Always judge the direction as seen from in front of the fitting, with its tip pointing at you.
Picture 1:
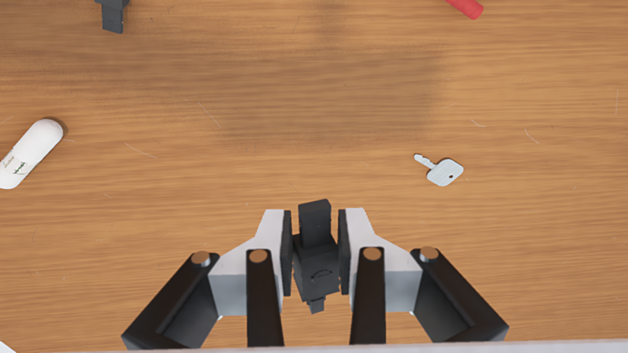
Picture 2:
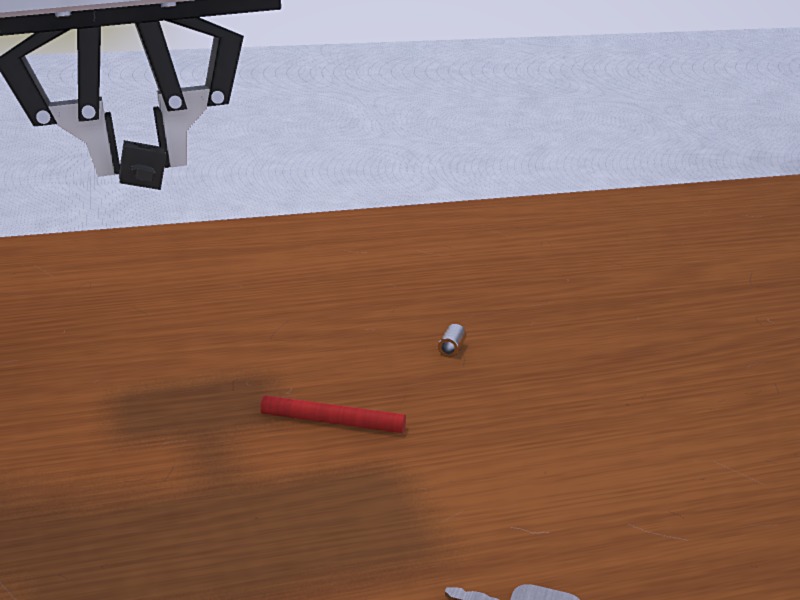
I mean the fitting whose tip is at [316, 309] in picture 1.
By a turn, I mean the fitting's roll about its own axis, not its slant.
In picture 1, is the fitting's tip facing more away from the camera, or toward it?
away
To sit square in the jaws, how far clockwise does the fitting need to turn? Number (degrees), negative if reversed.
-18
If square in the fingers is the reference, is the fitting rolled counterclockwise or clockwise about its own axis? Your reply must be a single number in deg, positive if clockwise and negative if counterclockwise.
18
